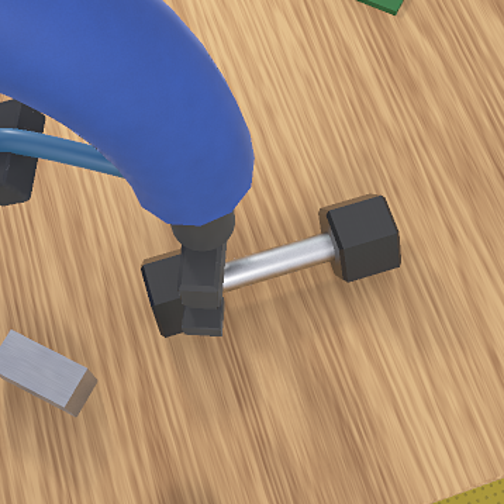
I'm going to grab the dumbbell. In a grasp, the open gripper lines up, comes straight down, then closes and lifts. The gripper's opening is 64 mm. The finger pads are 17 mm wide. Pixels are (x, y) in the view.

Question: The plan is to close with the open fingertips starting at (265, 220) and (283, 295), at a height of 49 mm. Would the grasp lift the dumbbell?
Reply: No.
